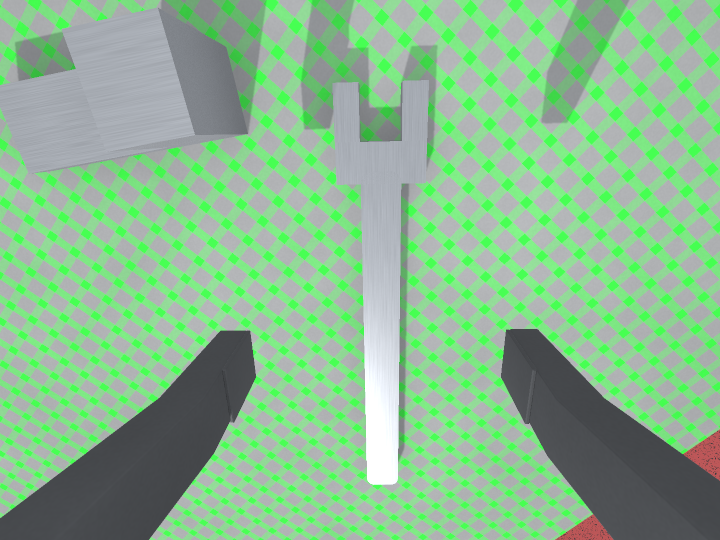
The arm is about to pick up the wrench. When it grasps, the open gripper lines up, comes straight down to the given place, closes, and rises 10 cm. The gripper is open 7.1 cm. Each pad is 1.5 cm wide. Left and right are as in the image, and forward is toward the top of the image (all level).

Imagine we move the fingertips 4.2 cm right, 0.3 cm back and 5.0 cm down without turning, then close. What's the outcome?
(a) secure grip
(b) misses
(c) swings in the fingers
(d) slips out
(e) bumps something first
e

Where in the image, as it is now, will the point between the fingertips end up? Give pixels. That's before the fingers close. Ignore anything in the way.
[480, 295]

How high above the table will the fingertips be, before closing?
0.1 cm
